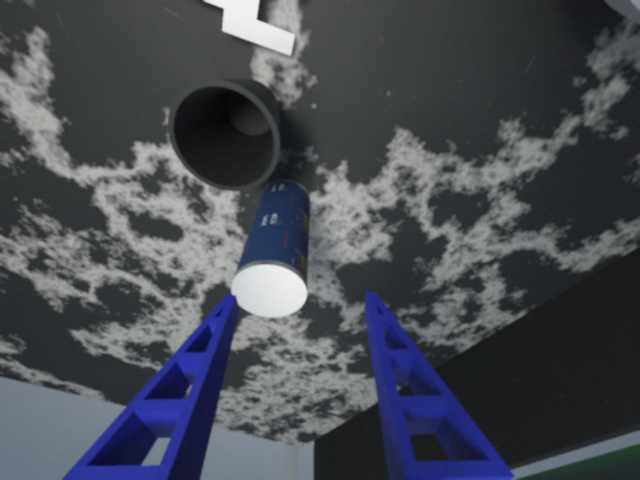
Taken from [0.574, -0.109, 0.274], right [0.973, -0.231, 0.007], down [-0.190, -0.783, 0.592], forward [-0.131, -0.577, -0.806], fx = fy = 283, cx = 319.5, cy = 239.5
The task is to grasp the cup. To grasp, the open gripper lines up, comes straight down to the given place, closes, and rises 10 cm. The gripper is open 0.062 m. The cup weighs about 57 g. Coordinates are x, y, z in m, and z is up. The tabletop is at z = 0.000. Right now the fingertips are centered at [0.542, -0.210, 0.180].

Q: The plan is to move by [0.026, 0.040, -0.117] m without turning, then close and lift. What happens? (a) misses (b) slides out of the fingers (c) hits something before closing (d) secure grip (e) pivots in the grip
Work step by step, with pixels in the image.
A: Open fingertips: [285, 137] and [370, 135]
Their height above the table: 0.063 m
Way in: a finger hits the cup at [280, 143].
Answer: c
